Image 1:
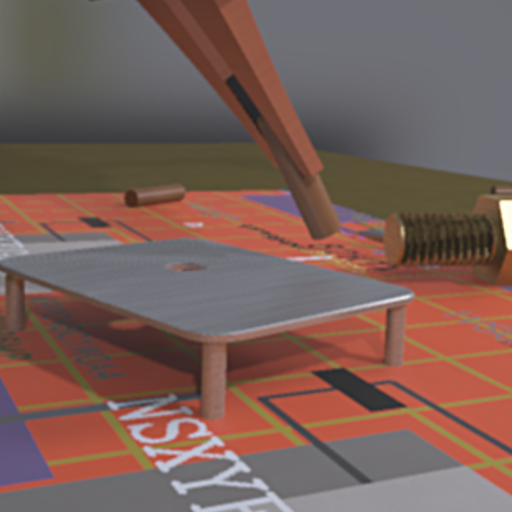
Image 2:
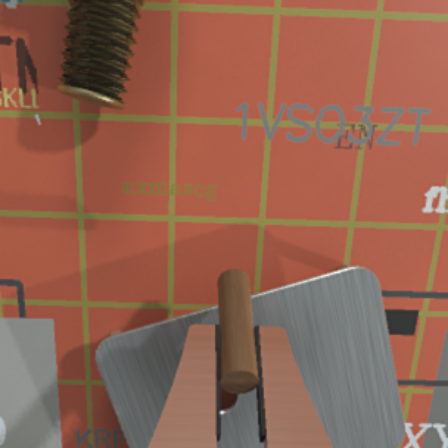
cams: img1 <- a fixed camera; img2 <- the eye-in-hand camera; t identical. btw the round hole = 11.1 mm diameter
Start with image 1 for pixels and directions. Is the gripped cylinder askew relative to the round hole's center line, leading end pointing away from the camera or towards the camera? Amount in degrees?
Away, 12 degrees
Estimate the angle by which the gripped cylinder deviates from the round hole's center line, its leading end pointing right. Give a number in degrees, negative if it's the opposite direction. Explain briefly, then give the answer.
Leading end at (326, 231)
10 mm back along its center line: (312, 202)
If it were straight, that would be at (328, 197)
The difference has a component of 15.3 px left
At about 3.45 px/mm, that's 15.3 / 3.45 = 4.4 mm
Its rear end leans asin(4.4 / 10) = 26° that way, so its leading end points right
Final answer: 26
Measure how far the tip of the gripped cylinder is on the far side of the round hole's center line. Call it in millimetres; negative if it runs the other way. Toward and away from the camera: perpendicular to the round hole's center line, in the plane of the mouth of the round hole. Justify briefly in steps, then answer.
Image 1: leading end at (326, 231), round hole at (185, 266)
Image 2: leading end at (233, 281), round hole at (221, 397)
Let g be the gap along the axis, d the offset away from image 1's camera, and s the offset to the right in image 1
s ≈ 39.2 mm
In image 1 it looks 10.9 mm out along the axis: 0.98 g + 0.2 d - 0.02 s = 10.9
In image 2 it looks 7.9 mm across the axis (right is positive): -0.84 d + 0.55 s = 7.9
Solving: g = 8.6 mm, d = 16.3 mm
Final answer: 16.3
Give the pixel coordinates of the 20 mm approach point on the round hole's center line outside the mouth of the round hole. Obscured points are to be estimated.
(187, 194)
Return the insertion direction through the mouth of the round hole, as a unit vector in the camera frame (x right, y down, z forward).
[-0.05, 0.99, 0.13]
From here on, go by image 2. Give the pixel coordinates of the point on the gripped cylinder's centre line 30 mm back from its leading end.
(237, 356)
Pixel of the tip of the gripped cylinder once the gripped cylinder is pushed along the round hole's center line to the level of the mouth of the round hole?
(231, 275)
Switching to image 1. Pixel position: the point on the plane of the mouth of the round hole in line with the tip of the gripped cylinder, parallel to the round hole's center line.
(325, 259)
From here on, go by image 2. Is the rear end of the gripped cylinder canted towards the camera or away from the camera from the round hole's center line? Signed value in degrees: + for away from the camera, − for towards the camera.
28
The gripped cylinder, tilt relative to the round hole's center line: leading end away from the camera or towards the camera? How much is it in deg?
Towards, 28 degrees
